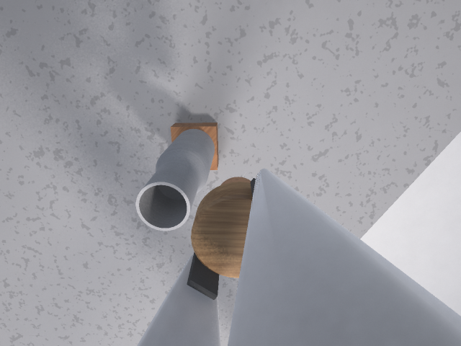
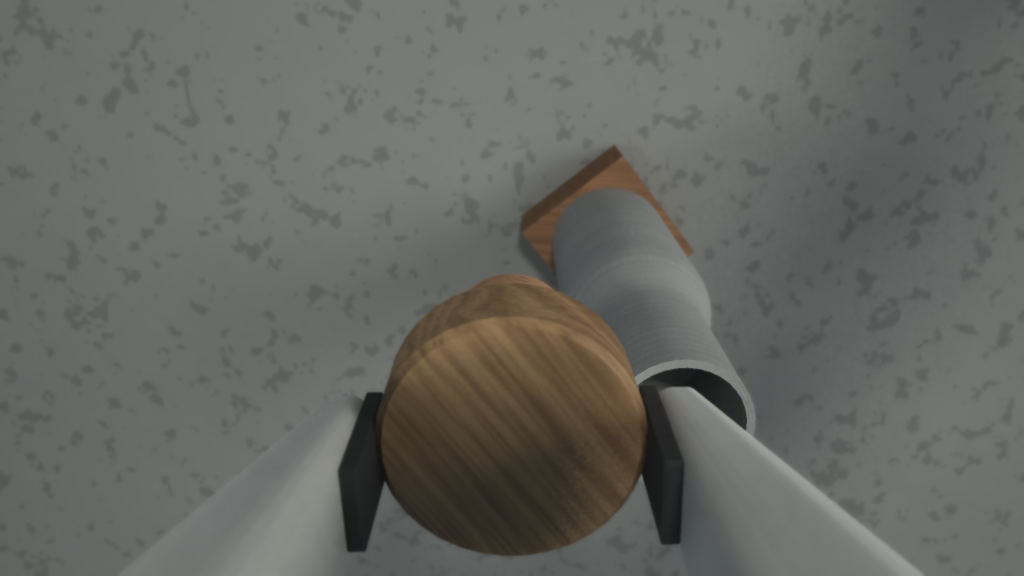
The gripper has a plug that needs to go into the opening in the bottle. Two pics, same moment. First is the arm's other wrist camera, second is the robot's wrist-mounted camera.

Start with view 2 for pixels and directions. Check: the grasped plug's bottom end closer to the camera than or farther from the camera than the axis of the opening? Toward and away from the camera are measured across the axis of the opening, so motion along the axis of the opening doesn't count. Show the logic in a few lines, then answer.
View 2: leading end at (511, 330), opening at (681, 427)
View 1: leading end at (237, 196), opening at (163, 207)
Let g be the gap along the axis, d the offset away from view 2's camera, and s the offset to the right in view 2
s ≈ -26.6 mm
In view 2 it looks -25.4 mm out along the axis: 0.53 g + 0.84 d + 0.13 s = -25.4
In view 1 it looks 29.8 mm across the axis (right is positive): -1.0 d + 0.1 s = 29.8
Solving: g = 10.0 mm, d = -32.5 mm
So: closer
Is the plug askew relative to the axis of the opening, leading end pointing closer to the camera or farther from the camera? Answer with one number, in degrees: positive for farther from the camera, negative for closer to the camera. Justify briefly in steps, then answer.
If it were straight, the plug would be seen about 23° from end-on
It's seen about 23° from end-on
Its tail end leans 23 - 23 = 0°
So: 0
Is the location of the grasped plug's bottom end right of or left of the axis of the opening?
left
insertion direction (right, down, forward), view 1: [0.00, -0.34, 0.94]
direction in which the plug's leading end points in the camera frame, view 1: [0.00, -0.34, 0.94]
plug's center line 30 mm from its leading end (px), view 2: (511, 413)
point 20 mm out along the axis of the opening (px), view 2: (703, 484)
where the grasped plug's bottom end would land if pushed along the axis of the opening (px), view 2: (511, 308)
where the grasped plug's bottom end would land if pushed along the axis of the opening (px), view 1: (237, 188)
